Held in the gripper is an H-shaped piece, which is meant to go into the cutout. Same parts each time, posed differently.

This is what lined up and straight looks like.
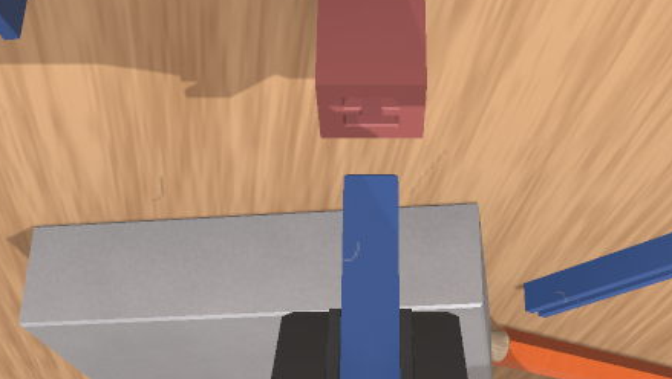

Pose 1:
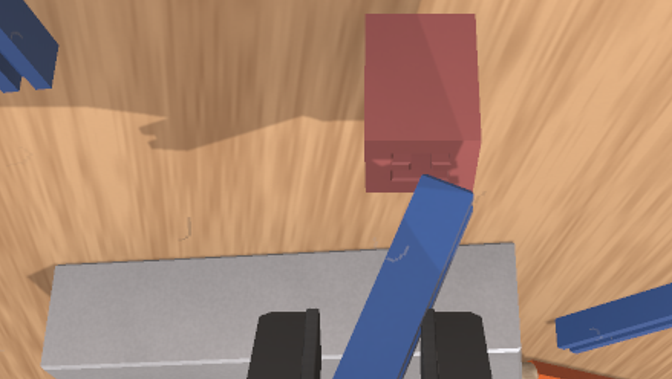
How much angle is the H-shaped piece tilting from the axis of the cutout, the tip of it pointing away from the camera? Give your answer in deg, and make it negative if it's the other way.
-7
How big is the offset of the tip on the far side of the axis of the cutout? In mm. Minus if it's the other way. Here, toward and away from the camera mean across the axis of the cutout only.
0
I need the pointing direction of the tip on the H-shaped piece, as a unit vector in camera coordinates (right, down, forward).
[0.39, -0.87, 0.29]
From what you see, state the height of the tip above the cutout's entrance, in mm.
3 mm
